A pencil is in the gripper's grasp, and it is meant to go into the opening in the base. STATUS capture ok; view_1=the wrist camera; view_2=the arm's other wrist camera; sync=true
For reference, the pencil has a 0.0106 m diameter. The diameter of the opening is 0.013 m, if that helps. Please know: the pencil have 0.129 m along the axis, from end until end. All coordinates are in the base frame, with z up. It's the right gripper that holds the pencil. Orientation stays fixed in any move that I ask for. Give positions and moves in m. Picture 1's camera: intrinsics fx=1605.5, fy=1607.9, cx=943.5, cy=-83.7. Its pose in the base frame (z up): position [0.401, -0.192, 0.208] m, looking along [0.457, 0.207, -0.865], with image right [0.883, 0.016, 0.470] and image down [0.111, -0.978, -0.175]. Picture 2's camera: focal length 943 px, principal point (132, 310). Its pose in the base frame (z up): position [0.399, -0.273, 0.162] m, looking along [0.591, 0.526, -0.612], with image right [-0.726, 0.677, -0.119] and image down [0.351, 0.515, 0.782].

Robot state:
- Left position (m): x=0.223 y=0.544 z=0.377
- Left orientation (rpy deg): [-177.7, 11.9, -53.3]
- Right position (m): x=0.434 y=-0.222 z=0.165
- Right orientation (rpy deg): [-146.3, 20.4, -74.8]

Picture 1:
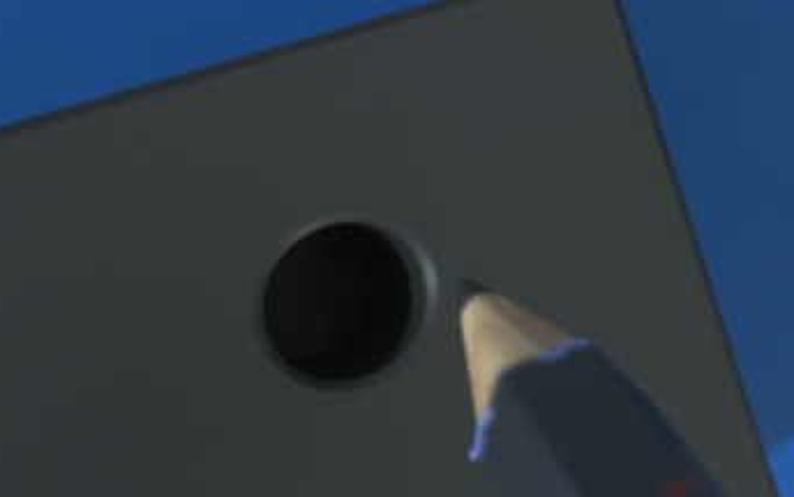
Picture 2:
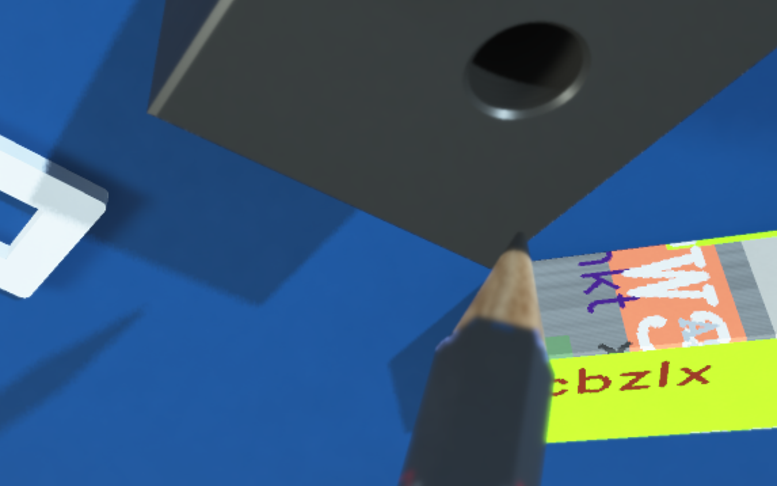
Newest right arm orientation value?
[-146.3, 20.4, -74.8]
